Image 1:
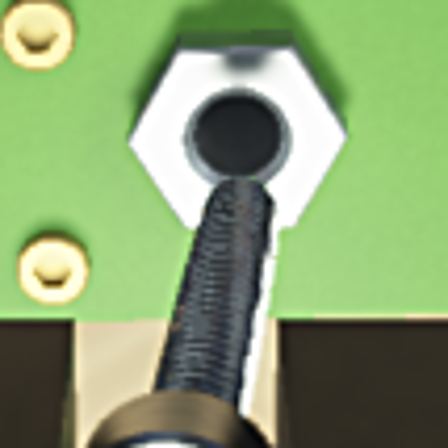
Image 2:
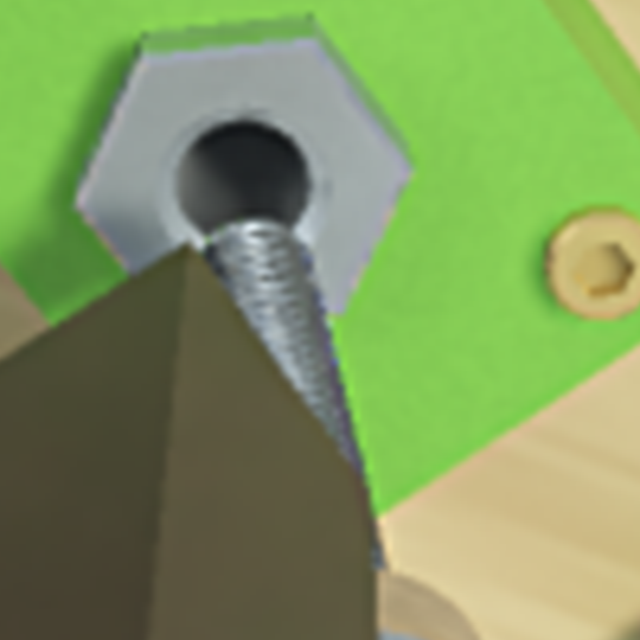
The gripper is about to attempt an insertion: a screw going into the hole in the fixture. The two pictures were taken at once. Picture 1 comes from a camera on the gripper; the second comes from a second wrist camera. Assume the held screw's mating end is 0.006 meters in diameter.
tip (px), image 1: (241, 211)
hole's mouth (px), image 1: (237, 140)
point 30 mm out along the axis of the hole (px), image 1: (238, 298)
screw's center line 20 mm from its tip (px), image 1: (213, 335)
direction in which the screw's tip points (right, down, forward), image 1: [0.12, -0.39, 0.92]
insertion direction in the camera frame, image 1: [0.03, -0.36, 0.93]
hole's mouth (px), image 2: (243, 191)
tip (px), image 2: (253, 273)
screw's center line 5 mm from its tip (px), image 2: (262, 318)
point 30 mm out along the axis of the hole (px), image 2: (247, 426)
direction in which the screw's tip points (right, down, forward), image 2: [-0.10, -0.43, 0.90]
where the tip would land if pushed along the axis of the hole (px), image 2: (251, 180)
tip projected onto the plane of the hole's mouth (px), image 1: (240, 148)

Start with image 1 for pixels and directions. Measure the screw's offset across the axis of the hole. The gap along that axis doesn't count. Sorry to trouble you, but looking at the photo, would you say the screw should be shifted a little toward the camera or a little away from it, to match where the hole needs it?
toward

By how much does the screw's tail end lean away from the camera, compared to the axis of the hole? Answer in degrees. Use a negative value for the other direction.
1

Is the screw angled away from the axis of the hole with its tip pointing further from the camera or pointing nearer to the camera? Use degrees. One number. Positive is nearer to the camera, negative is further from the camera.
1

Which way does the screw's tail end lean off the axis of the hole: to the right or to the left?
left

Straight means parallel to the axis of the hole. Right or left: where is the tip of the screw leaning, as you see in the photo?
right

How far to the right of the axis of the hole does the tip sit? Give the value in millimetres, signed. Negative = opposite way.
0.2

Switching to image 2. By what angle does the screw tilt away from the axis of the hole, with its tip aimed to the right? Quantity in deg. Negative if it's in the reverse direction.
-4

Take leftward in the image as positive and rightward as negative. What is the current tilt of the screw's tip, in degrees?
4°
